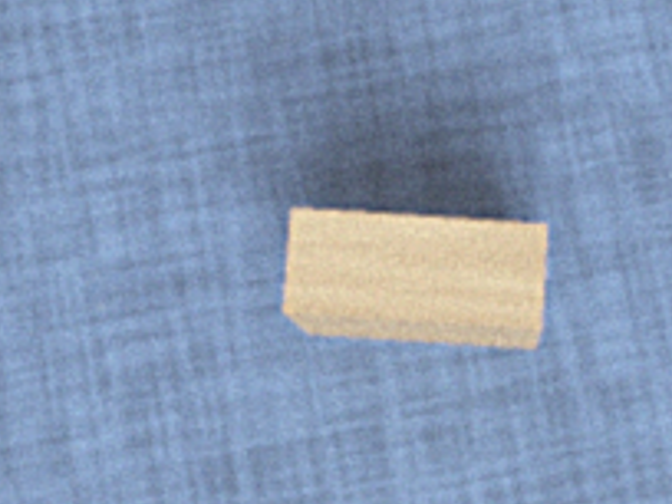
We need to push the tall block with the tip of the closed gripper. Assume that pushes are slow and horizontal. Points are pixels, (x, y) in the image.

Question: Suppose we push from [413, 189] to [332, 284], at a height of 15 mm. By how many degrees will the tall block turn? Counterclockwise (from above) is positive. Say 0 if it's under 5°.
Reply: 23
